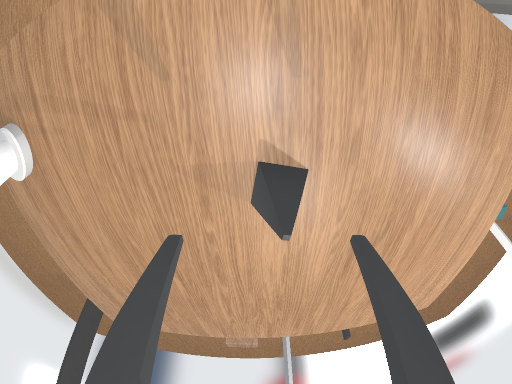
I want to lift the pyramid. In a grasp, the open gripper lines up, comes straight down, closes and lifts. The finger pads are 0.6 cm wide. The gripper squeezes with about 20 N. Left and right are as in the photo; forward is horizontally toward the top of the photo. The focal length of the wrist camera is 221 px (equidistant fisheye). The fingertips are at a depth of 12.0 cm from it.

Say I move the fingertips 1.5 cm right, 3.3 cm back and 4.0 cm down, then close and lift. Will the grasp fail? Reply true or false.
false

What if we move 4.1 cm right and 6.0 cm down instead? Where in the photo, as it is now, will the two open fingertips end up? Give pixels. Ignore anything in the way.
[255, 181] and [370, 183]

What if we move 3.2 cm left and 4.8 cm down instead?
[159, 191] and [288, 192]

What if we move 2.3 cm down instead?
[191, 212] and [340, 213]

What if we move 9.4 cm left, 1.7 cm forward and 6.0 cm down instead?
[100, 167] and [204, 164]

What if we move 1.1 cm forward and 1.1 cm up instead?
[173, 238] and [362, 238]

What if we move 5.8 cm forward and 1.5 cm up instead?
[144, 155] and [396, 160]

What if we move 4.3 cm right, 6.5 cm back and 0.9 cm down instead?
[257, 286] and [369, 279]

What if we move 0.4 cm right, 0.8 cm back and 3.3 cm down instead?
[202, 211] and [338, 212]
